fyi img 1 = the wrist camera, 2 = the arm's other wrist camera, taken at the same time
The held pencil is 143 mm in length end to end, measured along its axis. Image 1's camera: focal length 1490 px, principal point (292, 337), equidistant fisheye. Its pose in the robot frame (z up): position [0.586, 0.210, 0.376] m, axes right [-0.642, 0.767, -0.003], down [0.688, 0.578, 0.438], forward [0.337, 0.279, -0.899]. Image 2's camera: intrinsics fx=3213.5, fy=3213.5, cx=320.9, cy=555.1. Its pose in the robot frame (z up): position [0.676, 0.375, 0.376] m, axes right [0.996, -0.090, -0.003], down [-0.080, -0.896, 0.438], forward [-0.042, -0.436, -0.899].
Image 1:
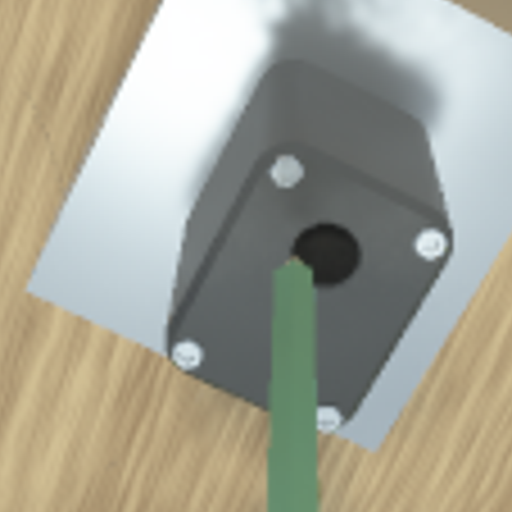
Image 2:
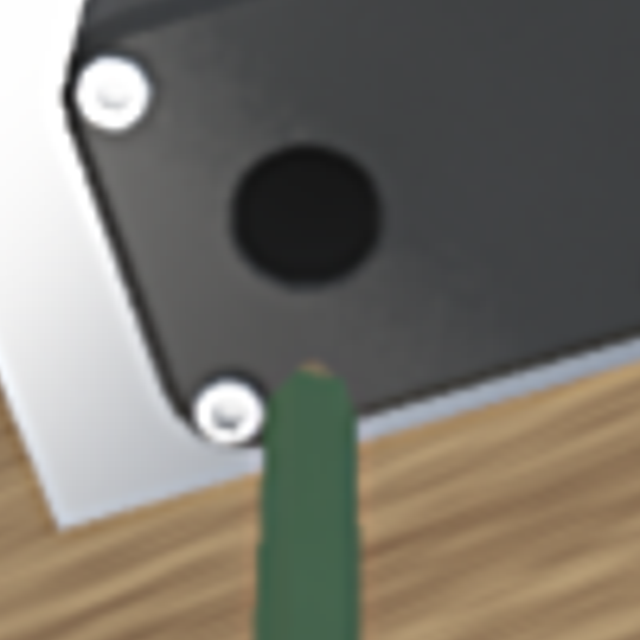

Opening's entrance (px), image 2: (306, 219)
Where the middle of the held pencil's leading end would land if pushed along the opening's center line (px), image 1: (294, 230)
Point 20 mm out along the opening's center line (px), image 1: (327, 301)
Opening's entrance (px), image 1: (325, 256)
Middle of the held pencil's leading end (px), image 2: (312, 363)
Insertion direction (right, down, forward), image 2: [0.00, -0.44, 0.90]
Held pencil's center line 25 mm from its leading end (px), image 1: (294, 319)
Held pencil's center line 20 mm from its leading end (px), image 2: (310, 465)
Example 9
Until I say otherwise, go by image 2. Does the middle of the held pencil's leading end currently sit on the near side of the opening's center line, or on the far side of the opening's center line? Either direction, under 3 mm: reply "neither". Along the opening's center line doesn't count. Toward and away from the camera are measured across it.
Far side
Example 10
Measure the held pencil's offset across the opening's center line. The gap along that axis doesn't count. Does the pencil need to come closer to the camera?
Yes.
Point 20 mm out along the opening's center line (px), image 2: (305, 306)
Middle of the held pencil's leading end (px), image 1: (294, 257)
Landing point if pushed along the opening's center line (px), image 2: (312, 305)
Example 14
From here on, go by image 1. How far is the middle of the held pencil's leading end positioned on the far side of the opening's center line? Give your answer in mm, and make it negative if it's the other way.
-5.3
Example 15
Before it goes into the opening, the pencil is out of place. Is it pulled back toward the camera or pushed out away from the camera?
Pulled back
